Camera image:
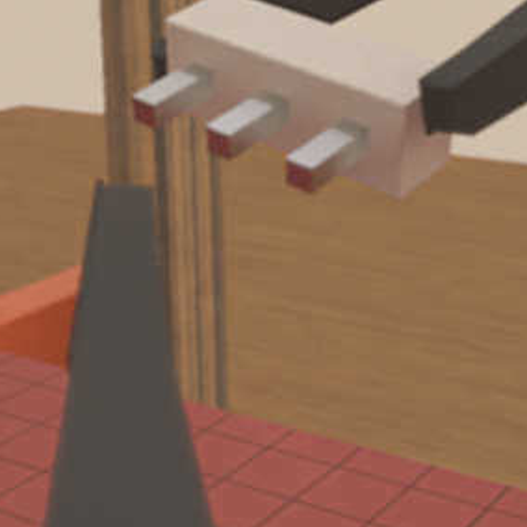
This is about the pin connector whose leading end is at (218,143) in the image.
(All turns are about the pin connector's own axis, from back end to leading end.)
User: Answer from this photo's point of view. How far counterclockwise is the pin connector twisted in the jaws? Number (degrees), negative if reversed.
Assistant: -13
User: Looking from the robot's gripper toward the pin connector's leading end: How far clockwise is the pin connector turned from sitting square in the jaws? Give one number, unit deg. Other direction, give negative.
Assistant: -13
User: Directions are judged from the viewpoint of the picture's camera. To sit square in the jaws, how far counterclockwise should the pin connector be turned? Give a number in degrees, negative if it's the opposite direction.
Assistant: 13
